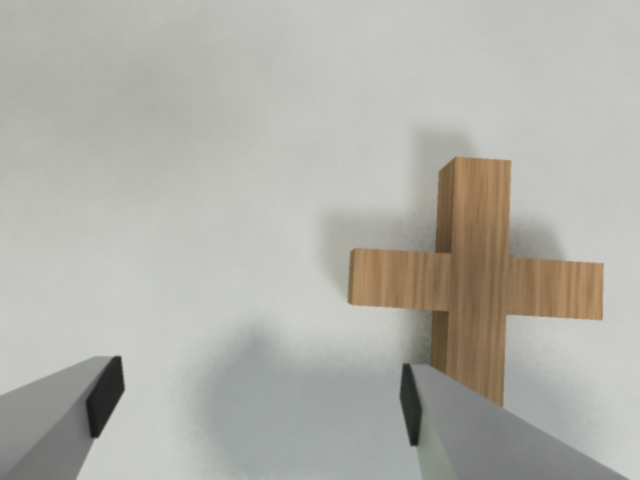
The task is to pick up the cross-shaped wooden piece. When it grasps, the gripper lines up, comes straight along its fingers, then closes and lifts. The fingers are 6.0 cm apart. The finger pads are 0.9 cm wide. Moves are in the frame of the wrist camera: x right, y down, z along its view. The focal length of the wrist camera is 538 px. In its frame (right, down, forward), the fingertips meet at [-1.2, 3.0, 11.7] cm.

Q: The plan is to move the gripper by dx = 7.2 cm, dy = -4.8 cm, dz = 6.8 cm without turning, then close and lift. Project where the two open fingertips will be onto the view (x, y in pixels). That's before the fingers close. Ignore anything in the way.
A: [405, 182] and [579, 187]

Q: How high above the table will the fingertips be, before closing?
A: 3.8 cm

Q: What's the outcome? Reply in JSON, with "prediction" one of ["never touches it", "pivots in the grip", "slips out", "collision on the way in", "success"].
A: {"prediction": "never touches it"}

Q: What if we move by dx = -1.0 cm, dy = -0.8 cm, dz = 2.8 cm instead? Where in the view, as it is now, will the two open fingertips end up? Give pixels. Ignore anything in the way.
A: [122, 318] and [346, 324]

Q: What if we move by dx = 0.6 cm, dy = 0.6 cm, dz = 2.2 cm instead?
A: [176, 376] and [410, 382]

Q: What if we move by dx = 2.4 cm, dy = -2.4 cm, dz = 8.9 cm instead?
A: [271, 253] and [428, 257]

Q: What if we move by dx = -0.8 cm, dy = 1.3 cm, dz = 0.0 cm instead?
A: [86, 434] and [363, 441]

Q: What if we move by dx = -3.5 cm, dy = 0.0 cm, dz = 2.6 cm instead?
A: [27, 348] and [254, 354]

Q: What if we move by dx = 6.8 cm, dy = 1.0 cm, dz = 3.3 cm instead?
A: [412, 377] and [626, 383]
